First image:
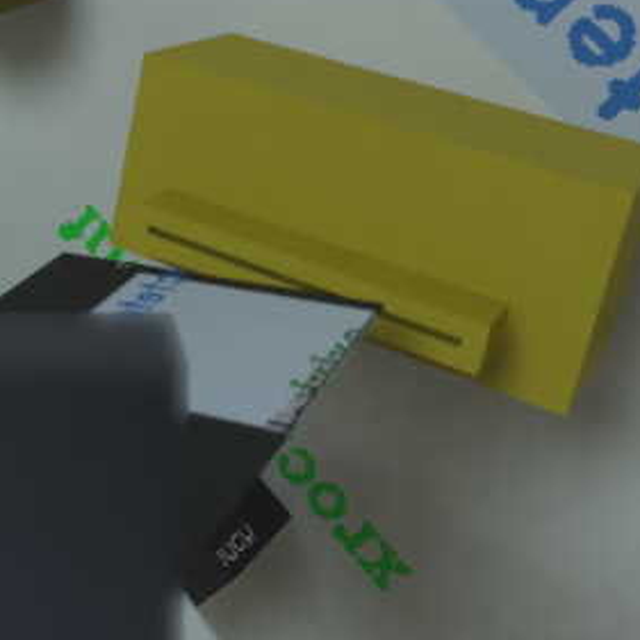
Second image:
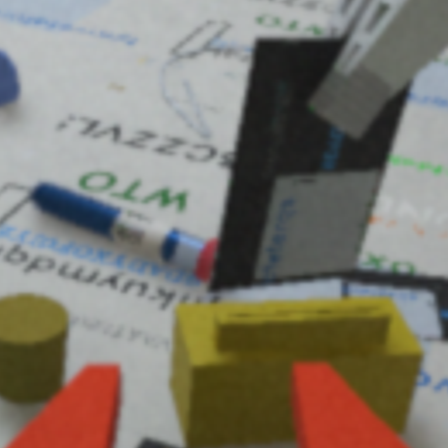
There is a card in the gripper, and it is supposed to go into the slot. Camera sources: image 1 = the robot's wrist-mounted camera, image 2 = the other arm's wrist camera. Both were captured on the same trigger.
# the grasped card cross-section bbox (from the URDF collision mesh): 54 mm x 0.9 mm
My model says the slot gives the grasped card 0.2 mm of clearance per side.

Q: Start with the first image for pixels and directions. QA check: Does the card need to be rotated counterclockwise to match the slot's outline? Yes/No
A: No
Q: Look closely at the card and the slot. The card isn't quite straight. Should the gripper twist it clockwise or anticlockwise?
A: clockwise
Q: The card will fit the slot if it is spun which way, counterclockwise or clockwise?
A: clockwise
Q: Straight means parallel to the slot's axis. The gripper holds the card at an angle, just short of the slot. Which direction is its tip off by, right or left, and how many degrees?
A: Left, 2.3 degrees
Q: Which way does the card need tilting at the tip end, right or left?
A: Right
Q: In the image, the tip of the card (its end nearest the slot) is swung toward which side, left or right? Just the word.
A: left
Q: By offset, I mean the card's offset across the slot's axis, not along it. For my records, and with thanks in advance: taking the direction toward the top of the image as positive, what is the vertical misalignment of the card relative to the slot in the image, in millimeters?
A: +2.2 mm
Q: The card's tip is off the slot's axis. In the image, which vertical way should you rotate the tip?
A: Down
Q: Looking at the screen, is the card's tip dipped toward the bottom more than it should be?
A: No
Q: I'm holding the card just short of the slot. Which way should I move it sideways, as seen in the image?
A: Right.
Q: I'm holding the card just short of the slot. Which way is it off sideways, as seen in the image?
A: Left.
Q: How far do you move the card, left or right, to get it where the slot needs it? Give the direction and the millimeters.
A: 9.1 mm right
